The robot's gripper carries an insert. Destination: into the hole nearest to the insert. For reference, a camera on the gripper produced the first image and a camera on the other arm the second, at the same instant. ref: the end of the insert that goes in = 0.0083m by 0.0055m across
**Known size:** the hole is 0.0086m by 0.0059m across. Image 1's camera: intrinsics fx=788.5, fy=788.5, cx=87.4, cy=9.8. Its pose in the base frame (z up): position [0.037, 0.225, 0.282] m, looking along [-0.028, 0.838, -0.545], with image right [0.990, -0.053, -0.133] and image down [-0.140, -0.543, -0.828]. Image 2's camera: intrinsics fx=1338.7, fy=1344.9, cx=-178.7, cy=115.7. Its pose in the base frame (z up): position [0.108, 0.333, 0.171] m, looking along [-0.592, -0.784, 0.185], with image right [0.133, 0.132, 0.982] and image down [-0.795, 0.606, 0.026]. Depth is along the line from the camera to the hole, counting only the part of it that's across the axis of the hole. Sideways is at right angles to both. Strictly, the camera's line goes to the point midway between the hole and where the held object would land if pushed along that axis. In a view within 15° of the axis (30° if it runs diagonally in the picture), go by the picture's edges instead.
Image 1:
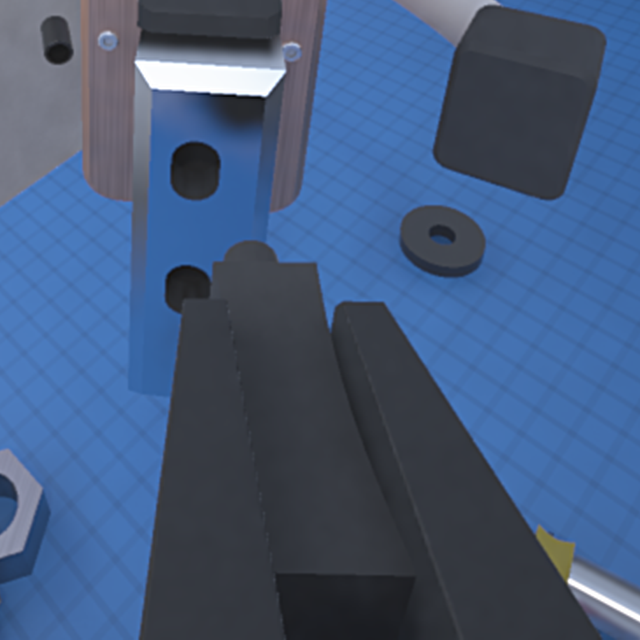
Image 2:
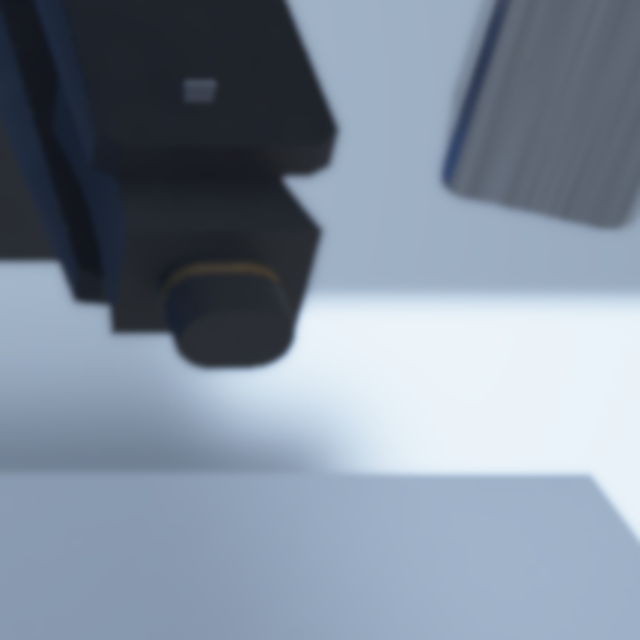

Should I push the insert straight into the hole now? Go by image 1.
No. Swing the insert's tail end 7° to the left, pivoting on its leading end. Shift the insert 5.6 mm to the left and 1.0 mm nearer to the camera. Then guide it straight in.
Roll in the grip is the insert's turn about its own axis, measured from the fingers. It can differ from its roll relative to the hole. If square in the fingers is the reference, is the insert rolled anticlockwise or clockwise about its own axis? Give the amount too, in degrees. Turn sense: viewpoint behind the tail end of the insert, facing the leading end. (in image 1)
0°
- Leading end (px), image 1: x=248, y=269
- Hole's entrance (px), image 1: x=195, y=171
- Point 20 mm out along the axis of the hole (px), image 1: x=191, y=298
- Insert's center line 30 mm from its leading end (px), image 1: x=318, y=599
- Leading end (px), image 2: x=237, y=341
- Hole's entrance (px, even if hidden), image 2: x=304, y=573
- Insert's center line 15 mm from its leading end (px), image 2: x=183, y=204
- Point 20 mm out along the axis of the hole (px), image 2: x=214, y=362
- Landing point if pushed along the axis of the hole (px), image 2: x=310, y=498
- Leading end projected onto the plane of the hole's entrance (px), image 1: x=243, y=179
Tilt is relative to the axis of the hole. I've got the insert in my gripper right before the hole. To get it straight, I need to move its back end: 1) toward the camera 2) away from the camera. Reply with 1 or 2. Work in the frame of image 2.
2
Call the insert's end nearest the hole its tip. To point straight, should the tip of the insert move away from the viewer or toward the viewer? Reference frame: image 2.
toward
